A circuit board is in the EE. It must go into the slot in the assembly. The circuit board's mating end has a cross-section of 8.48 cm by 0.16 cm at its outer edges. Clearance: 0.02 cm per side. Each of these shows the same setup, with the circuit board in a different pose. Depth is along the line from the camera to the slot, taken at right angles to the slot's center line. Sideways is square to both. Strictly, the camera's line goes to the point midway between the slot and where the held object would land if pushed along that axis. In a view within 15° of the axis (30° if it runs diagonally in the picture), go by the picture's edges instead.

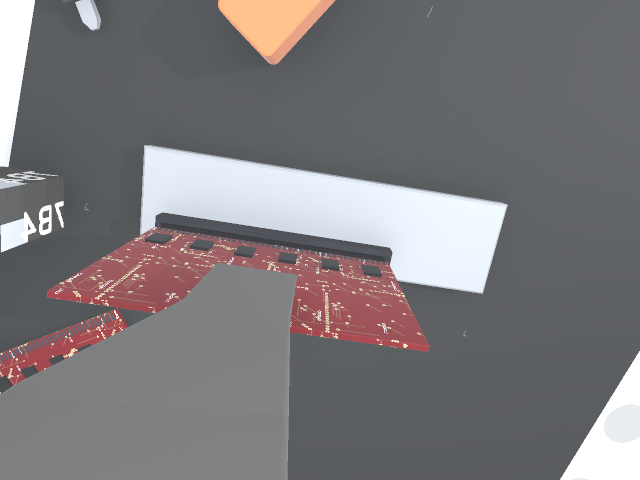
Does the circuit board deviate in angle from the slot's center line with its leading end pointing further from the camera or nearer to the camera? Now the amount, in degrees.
0 deg

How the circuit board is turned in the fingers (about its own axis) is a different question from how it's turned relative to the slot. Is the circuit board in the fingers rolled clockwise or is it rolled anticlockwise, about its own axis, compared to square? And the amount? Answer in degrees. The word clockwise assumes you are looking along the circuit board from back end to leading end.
0 deg

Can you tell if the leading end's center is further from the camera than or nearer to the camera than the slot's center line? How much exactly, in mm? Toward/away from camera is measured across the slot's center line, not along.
0.0 mm
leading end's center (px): (272, 246)
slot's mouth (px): (274, 242)
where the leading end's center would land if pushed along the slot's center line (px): (274, 242)

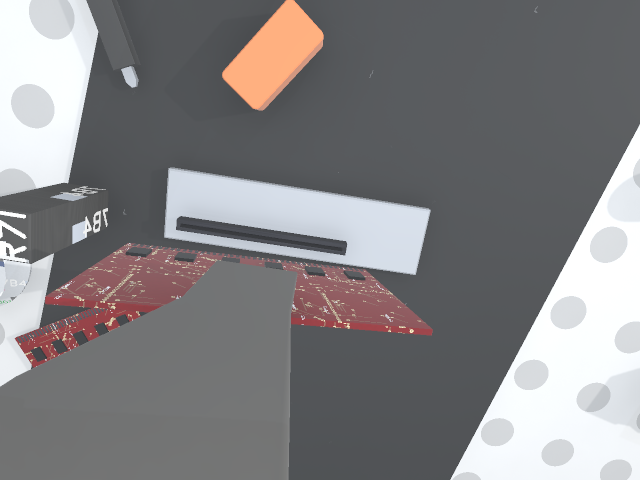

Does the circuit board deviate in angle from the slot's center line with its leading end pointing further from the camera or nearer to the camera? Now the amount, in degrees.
9 deg further

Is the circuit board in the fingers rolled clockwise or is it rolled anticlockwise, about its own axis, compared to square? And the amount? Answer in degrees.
1 deg clockwise

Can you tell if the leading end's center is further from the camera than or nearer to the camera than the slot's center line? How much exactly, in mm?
11.1 mm nearer
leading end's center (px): (253, 259)
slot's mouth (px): (262, 237)
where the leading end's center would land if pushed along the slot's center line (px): (272, 219)

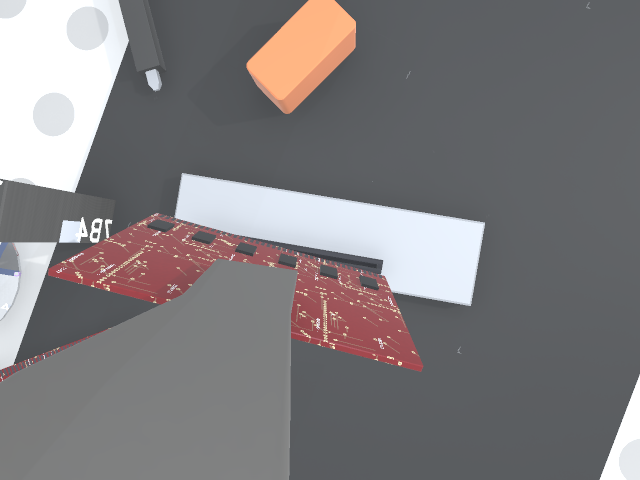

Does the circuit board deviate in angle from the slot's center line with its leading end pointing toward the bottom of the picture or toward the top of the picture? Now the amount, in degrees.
16 deg up

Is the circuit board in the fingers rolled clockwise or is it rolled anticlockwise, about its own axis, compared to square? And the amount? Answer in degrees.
7 deg clockwise

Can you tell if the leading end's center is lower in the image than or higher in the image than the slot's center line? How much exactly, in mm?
1.5 mm higher
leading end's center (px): (272, 247)
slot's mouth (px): (280, 249)
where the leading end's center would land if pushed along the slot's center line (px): (286, 246)

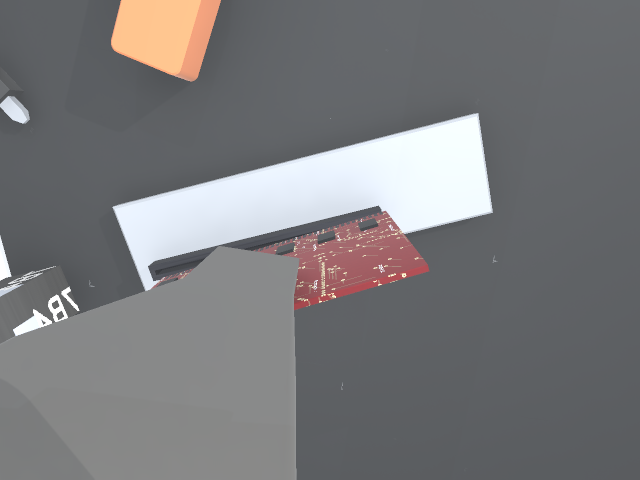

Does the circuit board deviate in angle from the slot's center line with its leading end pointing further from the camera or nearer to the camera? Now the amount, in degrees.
0 deg

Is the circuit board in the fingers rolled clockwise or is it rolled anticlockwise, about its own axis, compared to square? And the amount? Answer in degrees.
26 deg anticlockwise

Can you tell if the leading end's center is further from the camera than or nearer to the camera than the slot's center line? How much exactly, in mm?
2.1 mm nearer
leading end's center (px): (272, 246)
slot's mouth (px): (264, 246)
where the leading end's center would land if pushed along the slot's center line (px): (273, 244)

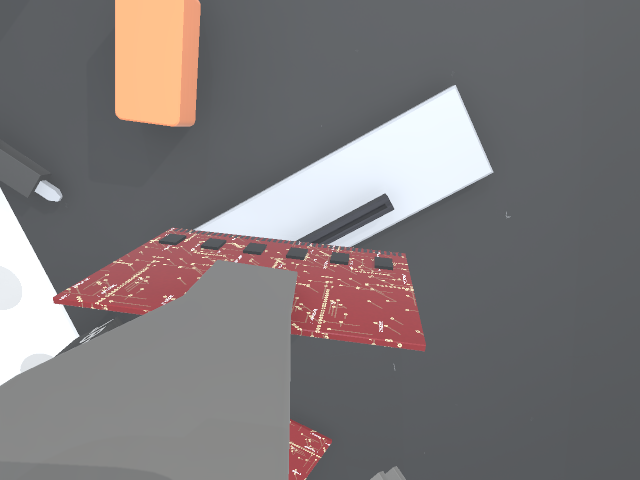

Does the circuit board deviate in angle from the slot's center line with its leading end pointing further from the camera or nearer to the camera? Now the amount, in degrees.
4 deg nearer

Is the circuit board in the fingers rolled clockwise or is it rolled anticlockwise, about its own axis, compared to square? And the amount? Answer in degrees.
4 deg anticlockwise

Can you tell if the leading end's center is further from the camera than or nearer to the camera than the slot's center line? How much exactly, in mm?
9.3 mm nearer
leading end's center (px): (286, 242)
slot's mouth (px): (291, 255)
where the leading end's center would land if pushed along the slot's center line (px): (289, 232)

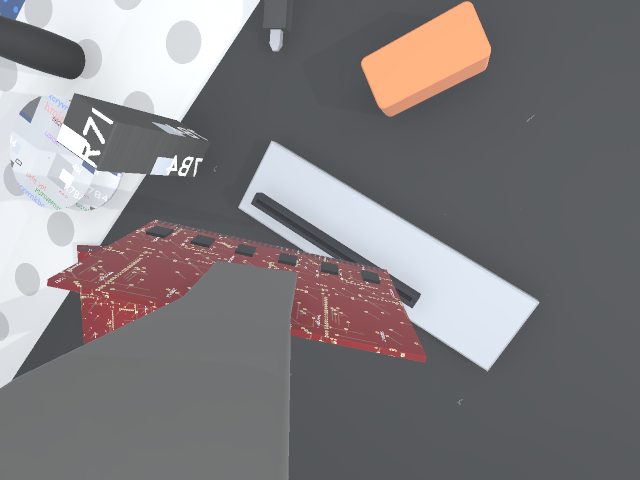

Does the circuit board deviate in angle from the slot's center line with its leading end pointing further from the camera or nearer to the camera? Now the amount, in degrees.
14 deg further

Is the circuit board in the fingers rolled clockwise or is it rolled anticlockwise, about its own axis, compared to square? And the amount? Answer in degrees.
4 deg clockwise

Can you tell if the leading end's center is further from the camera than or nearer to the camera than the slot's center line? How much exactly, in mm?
6.6 mm further
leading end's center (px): (272, 247)
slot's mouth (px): (330, 248)
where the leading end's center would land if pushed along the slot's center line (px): (311, 235)

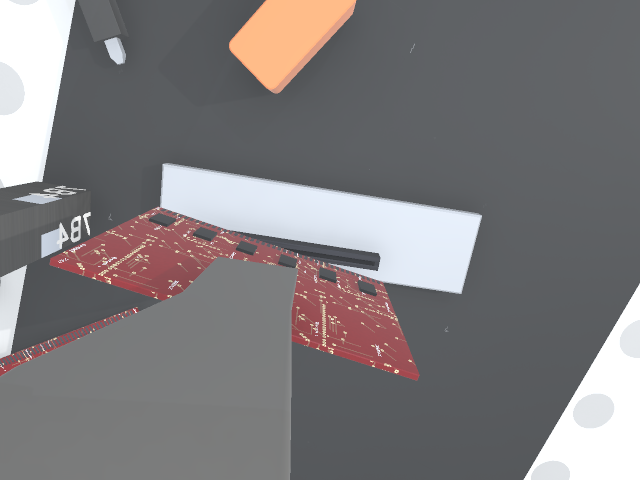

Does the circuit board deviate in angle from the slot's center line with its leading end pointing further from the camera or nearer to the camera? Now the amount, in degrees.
0 deg

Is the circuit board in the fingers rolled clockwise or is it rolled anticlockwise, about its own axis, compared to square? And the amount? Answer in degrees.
10 deg clockwise

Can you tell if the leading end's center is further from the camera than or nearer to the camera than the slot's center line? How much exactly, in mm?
8.3 mm nearer
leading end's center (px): (272, 247)
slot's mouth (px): (276, 248)
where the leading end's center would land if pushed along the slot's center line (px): (279, 229)

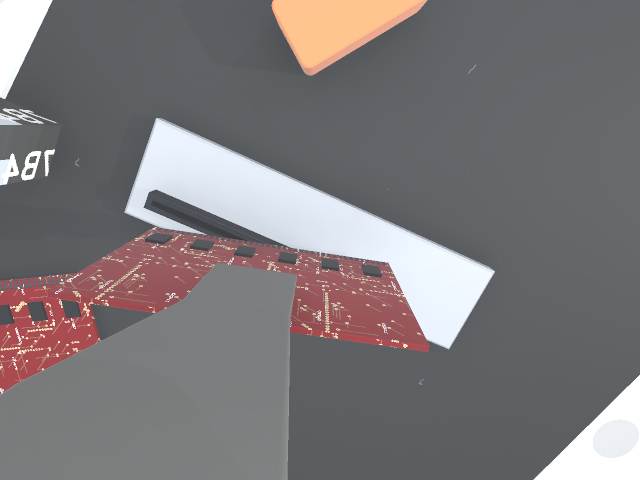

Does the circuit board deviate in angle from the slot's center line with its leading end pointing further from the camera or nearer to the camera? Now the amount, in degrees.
0 deg

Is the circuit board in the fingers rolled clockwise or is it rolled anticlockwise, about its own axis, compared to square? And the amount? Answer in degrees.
0 deg

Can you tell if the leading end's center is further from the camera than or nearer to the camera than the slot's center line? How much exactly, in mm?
3.2 mm nearer
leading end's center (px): (272, 246)
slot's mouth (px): (262, 250)
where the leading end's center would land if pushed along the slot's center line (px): (273, 245)
